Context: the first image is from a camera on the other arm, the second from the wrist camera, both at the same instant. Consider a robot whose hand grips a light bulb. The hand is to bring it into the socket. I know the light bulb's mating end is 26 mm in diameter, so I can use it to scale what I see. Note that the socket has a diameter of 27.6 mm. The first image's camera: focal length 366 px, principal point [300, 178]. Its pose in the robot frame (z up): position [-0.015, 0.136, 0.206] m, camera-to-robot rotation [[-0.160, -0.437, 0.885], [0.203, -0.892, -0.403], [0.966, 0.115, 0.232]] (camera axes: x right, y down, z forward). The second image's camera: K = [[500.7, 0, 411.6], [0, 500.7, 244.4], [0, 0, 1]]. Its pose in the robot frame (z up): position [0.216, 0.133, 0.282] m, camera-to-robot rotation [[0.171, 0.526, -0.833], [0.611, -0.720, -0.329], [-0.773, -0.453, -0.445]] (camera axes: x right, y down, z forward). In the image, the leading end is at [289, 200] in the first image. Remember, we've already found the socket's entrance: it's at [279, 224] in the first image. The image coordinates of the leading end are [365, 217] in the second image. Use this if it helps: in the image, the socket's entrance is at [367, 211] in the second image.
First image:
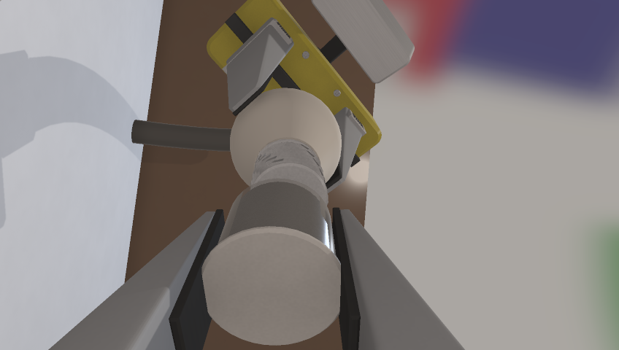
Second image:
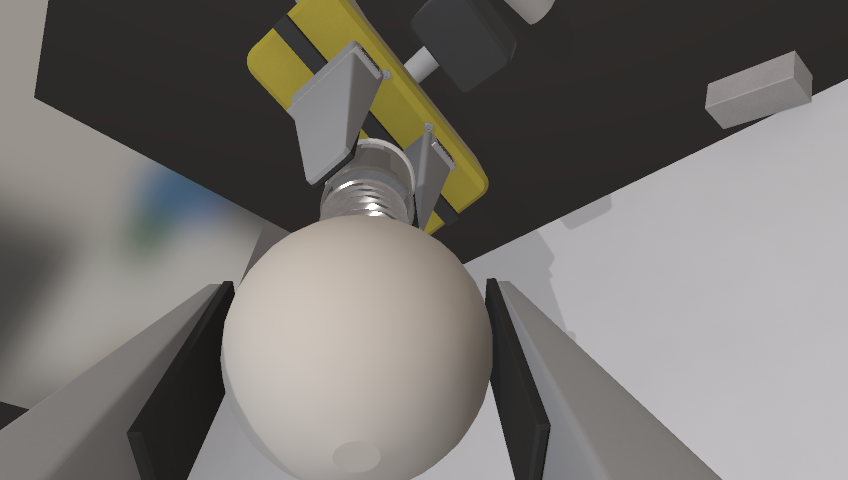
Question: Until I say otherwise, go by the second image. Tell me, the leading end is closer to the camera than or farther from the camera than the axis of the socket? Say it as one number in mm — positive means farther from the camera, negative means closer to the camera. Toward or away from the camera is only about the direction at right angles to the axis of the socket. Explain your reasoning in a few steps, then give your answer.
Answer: The second image: leading end at [365, 217], socket at [367, 211]
The first image: leading end at [289, 200], socket at [279, 224]
Let g be the gap along the axis, d the offset away from the second image's camera, and s the offset to the right in the second image
s ≈ -0.5 mm
In the second image it looks 1.6 mm out along the axis: 0.39 g + 0.92 d = 1.6
In the first image it looks 7.9 mm out along the axis: 0.52 g - 0.7 d + 0.49 s = 7.9
Solving: g = 11.5 mm, d = -3.1 mm
=> -3.1
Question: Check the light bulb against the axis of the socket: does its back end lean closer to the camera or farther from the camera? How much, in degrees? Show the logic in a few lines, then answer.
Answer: If it were straight, the light bulb would be seen about 23° from end-on
It's seen about 26° from end-on
Its back end leans 26 - 23 = 3° farther from the camera, so its leading end points closer to the camera
=> Farther, 3°
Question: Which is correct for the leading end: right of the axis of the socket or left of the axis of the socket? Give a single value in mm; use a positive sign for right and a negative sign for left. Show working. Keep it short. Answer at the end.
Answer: Leading end at [365, 217], socket at [367, 211]
Gap along the axis ≈ 11.5 mm
Pushed straight in, it lands at [367, 202]
Its miss has a component of 1.5 px left
Scale that way ≈ 3.18 px/mm
Offset = 1.5 / 3.18 = 0.5 mm
=> -0.5
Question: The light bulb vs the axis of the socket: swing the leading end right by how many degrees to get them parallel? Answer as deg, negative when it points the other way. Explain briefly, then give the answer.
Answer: Leading end at [365, 217]
50 mm back along its center line: [361, 323]
If it were straight, that would be at [354, 313]
The difference has a component of 8.0 px right
At about 4.87 px/mm, that's 8.0 / 4.87 = 1.6 mm
Its back end leans asin(1.6 / 50) = 2° that way, so its leading end points left
=> +2
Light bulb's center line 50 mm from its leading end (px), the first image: [286, 149]
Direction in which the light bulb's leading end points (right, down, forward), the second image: [-0.07, -0.49, 0.87]
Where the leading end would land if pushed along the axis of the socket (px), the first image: [287, 218]
